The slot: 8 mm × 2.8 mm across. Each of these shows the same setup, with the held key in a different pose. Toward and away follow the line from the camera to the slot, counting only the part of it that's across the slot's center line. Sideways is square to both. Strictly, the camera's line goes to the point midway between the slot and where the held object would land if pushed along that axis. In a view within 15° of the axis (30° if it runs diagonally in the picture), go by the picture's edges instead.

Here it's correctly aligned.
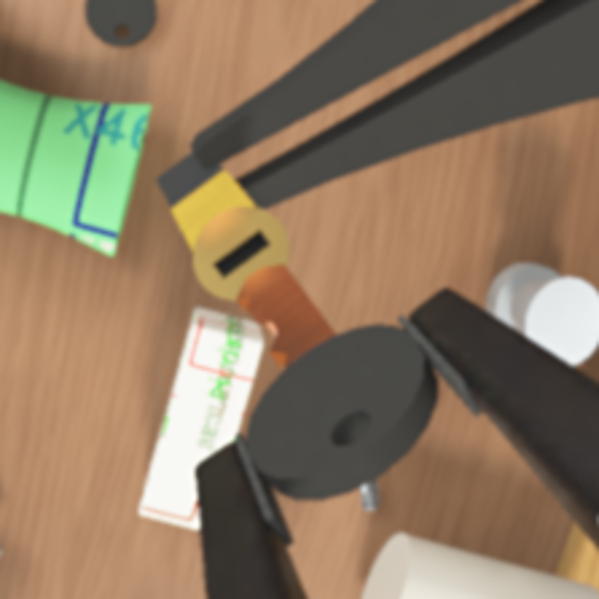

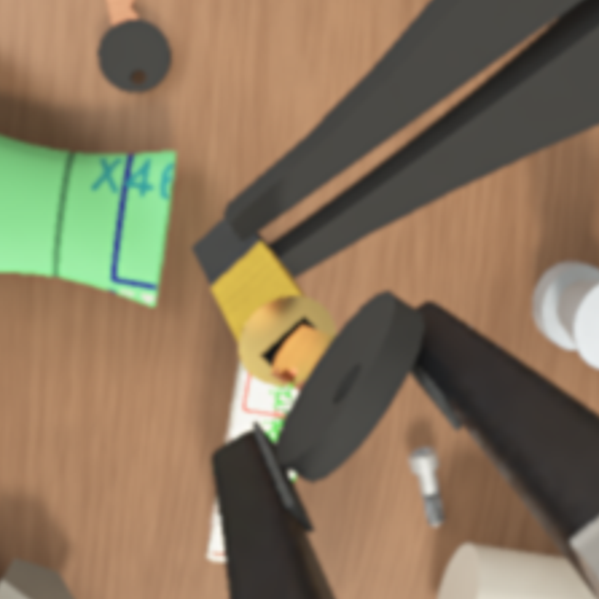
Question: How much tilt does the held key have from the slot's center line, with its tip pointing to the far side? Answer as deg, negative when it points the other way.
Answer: 21
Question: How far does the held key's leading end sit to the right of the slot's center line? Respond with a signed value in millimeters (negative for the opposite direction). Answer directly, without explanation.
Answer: -0.6
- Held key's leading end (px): (289, 353)
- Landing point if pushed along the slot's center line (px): (279, 337)

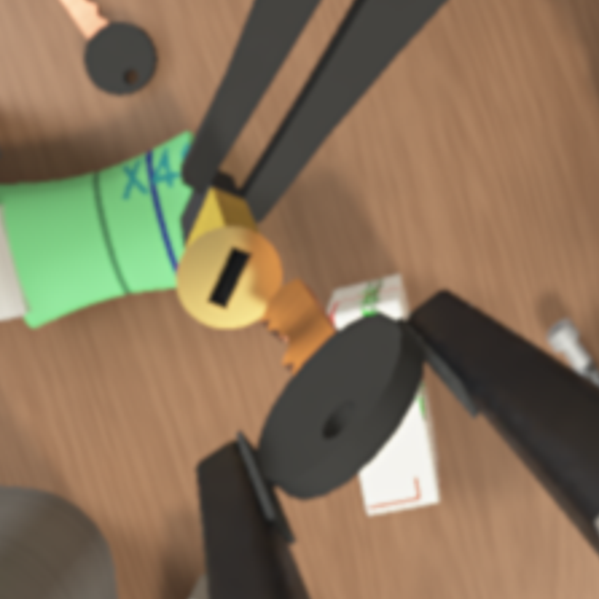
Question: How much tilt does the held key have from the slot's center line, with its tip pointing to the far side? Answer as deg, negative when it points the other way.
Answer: 2
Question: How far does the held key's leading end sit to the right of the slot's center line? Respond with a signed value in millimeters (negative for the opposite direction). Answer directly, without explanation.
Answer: 5.3
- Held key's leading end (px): (281, 299)
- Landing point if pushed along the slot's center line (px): (280, 298)

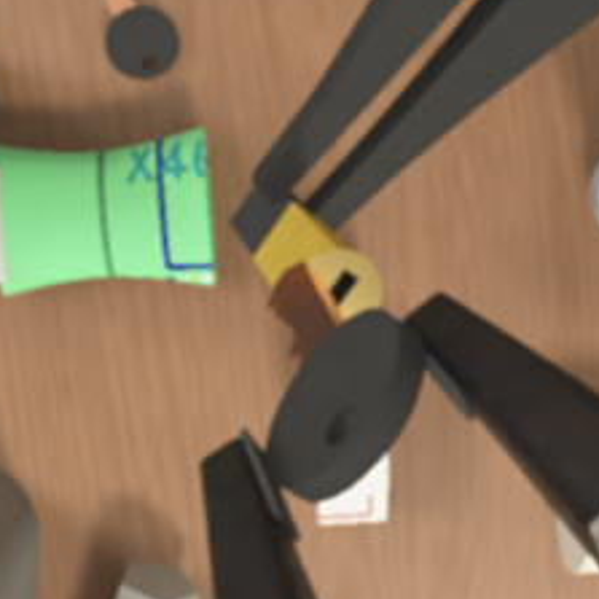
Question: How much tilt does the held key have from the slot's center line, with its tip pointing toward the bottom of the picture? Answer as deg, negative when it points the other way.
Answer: 1
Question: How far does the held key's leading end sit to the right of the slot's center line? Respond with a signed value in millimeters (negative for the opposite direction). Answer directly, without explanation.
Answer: -7.2
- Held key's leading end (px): (287, 280)
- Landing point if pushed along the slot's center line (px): (283, 276)

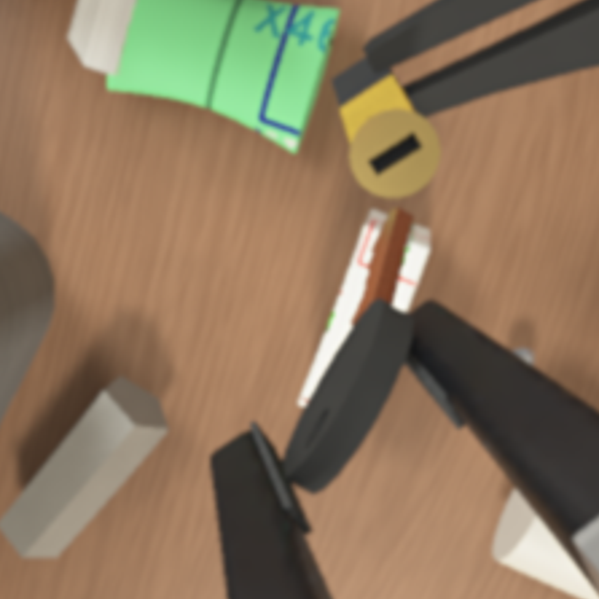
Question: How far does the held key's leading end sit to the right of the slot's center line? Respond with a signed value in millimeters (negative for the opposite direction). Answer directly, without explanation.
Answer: -3.3
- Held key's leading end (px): (394, 222)
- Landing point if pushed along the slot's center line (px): (374, 161)
